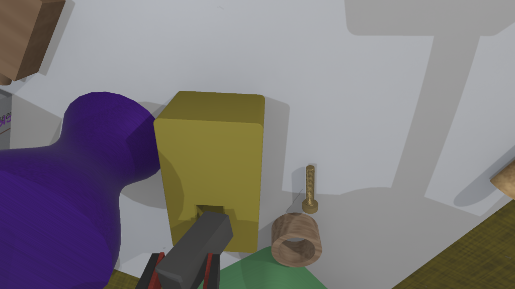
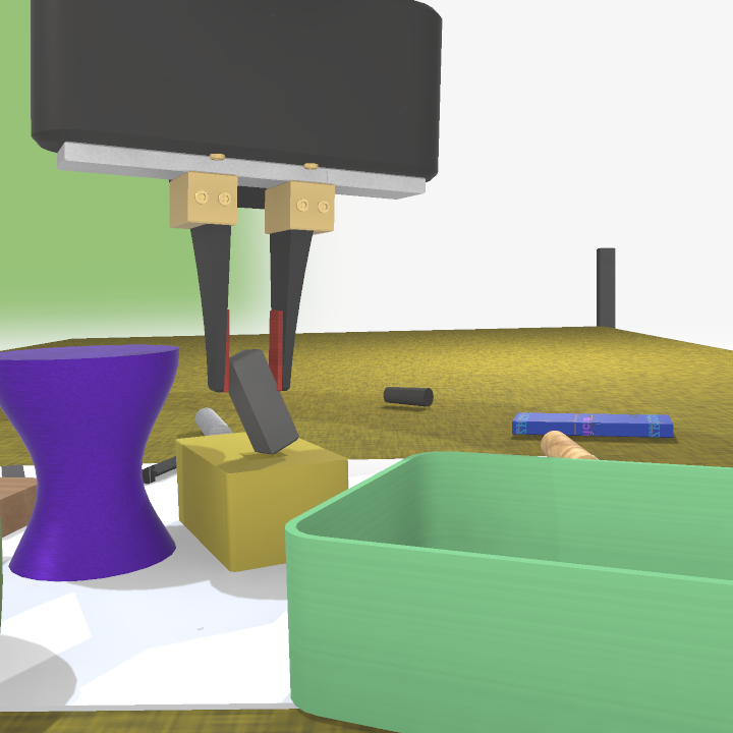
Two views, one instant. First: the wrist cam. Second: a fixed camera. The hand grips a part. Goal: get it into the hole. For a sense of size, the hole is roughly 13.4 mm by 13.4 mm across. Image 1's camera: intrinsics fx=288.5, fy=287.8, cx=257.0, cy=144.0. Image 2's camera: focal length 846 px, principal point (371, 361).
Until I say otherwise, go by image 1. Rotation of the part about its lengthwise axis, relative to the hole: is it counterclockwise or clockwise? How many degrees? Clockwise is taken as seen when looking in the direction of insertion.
Counterclockwise, 12°
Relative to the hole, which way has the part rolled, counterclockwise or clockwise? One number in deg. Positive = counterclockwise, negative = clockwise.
+12
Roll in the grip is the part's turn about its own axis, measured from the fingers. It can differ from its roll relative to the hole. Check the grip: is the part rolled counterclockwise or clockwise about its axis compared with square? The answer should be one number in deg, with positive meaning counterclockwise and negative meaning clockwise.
+12
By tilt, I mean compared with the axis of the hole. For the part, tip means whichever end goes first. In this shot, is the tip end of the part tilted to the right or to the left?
It's tilted to the right.
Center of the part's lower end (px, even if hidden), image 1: (220, 222)
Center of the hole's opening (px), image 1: (209, 216)
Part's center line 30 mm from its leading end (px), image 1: (182, 270)
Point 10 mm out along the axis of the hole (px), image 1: (206, 231)
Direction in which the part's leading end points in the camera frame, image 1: [0.41, -0.44, 0.80]
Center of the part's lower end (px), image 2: (277, 446)
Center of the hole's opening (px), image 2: (263, 454)
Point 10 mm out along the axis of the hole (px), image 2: (262, 428)
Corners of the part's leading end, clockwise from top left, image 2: (258, 452), (281, 438), (297, 440), (273, 454)
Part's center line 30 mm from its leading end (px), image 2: (246, 374)
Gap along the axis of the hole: 2.6 mm
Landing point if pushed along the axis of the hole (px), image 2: (278, 453)
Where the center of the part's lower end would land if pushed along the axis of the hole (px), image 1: (221, 218)
